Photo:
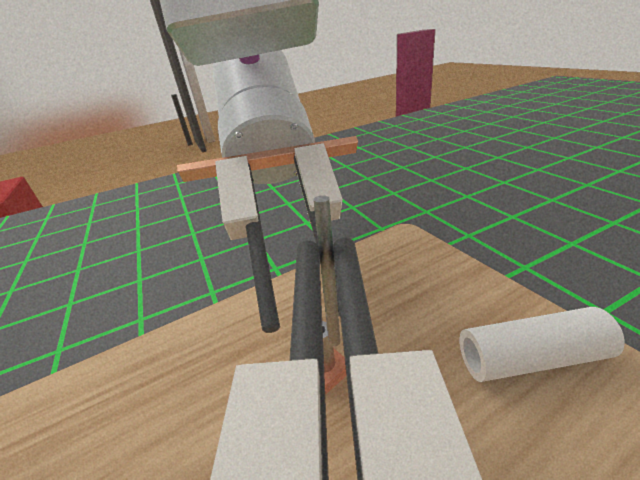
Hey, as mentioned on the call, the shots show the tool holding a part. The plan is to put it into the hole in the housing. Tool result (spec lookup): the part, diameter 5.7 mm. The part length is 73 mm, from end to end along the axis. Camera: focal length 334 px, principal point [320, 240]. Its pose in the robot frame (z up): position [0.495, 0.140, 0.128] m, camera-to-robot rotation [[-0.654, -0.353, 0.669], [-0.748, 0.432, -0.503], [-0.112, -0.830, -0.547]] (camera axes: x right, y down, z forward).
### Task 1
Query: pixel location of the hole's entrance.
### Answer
[318, 329]
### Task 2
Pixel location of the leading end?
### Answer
[334, 341]
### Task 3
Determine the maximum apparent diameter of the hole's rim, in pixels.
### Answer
13 px
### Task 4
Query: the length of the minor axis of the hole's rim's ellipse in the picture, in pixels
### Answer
10 px
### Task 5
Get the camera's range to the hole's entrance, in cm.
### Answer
17.7 cm
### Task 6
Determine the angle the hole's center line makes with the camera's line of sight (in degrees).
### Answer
42°
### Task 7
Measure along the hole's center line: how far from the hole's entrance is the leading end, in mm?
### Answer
5.1 mm
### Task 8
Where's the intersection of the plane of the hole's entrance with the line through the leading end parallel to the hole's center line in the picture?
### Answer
[335, 348]
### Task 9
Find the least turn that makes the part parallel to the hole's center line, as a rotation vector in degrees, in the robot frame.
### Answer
[-2, -1, 0]
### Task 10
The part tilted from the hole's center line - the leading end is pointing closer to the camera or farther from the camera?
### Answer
closer
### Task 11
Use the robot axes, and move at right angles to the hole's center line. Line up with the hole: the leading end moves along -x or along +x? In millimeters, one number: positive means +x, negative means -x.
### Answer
+14.7
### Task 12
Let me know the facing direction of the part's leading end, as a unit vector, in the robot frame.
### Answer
[-0.01, 0.04, -1.00]
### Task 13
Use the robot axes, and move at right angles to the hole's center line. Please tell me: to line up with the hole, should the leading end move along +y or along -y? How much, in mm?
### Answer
-y, 2.3 mm
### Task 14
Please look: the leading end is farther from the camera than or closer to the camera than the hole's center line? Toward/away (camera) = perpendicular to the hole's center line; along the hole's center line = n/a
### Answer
closer
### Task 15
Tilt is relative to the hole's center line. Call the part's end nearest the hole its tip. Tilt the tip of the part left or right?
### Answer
Right
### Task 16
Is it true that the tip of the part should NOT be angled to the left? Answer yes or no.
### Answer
yes
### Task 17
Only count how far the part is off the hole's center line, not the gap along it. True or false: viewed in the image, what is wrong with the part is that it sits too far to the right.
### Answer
True
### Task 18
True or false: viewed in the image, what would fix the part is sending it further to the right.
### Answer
False
